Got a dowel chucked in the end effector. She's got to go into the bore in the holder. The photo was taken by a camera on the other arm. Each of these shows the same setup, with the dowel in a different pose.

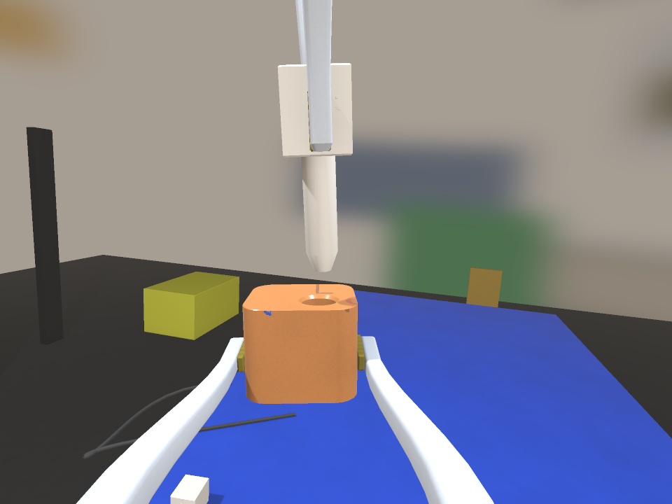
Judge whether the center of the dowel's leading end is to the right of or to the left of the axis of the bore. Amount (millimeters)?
1.3 mm right
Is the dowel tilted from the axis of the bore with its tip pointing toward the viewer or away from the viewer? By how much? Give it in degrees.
5° away
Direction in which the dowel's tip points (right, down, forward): [0.03, 0.97, 0.24]
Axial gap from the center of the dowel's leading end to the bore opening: 11.8 mm

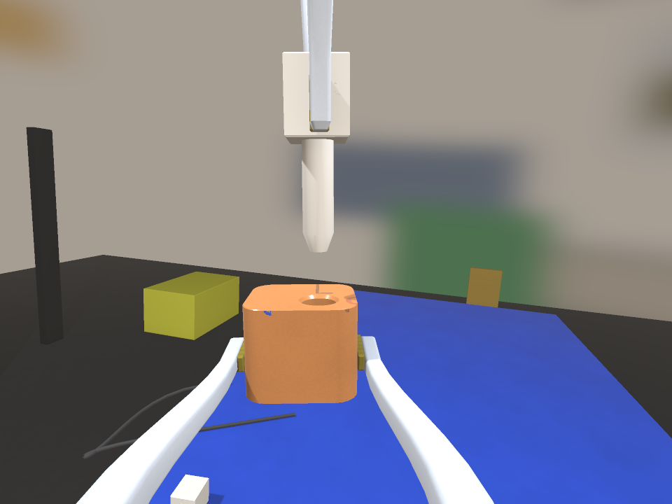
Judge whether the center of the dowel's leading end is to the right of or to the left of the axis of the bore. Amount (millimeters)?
0.0 mm
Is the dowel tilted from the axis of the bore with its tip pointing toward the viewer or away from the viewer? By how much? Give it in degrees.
0°
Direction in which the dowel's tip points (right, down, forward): [0.00, 0.99, 0.15]
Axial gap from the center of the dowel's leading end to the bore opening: 17.2 mm

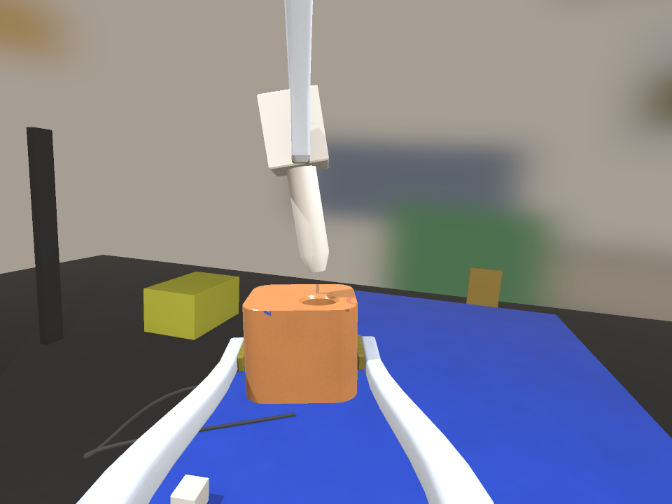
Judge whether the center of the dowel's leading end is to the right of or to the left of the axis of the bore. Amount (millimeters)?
0.5 mm left
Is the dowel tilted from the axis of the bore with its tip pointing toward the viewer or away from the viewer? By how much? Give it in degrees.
6° toward
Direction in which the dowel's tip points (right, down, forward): [0.16, 0.99, 0.05]
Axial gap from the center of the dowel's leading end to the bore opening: 9.2 mm

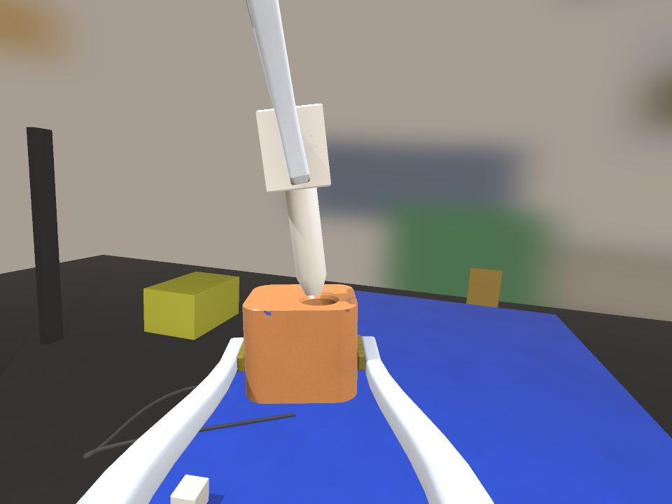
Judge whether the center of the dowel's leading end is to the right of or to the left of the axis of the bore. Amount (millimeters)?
1.8 mm left
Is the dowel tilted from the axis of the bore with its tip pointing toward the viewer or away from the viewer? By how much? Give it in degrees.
3° away
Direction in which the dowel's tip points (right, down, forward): [0.11, 0.97, 0.20]
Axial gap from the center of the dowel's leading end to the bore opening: 2.1 mm

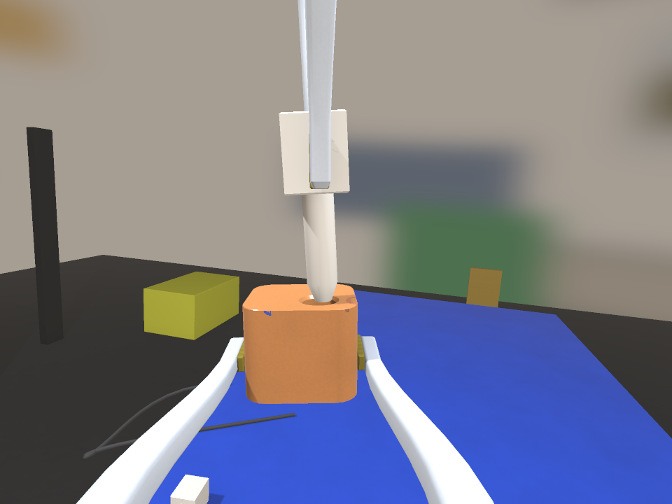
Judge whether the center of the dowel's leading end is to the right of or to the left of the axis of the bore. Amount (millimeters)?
1.5 mm right
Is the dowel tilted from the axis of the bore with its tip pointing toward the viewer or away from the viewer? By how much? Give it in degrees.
1° away
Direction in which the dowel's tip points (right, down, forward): [0.05, 0.98, 0.18]
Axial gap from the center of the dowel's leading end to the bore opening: 0.3 mm
